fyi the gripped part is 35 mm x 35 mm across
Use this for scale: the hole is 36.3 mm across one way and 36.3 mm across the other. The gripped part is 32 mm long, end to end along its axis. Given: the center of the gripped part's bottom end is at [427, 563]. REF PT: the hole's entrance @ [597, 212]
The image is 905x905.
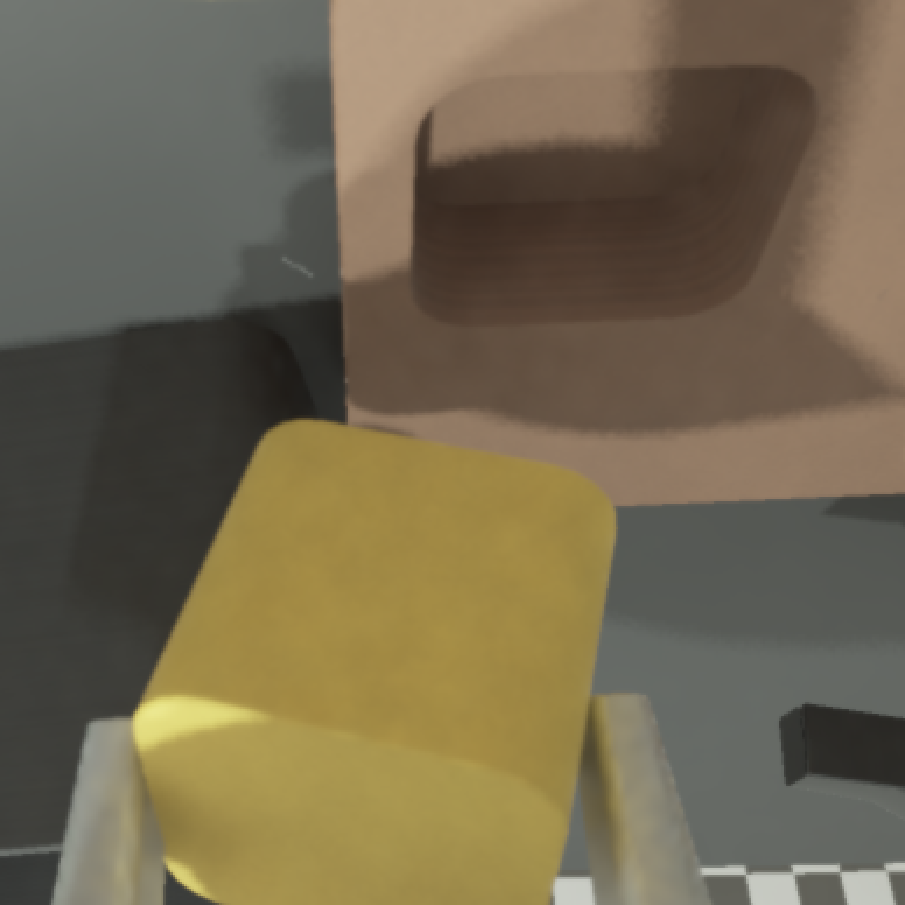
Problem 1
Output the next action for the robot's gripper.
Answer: Swing the gripped part's rear end 14° right and 18° farther from the camera, pivoting on its leading end. Shift the gripped part 20.9 mm right and 18.1 mm closer to the camera. Then guide it straight in.

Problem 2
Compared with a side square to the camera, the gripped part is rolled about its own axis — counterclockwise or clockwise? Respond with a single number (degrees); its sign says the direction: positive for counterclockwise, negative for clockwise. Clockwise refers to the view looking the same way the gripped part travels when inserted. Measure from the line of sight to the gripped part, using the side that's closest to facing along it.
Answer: 8

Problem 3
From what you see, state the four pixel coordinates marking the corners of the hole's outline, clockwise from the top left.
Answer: [416, 78], [843, 61], [737, 315], [408, 329]

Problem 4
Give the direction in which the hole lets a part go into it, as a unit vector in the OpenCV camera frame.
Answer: [-0.04, -0.87, 0.50]

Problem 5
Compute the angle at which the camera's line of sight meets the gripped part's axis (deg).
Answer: 51

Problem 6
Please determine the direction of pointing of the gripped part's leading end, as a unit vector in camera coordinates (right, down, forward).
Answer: [0.25, -0.69, 0.68]

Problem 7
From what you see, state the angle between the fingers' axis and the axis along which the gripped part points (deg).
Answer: 23

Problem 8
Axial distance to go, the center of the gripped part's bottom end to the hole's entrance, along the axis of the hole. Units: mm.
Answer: 26.9 mm

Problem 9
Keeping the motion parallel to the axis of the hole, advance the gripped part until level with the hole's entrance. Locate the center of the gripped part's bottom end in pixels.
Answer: [410, 345]

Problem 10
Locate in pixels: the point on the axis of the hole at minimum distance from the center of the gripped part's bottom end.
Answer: [640, 450]
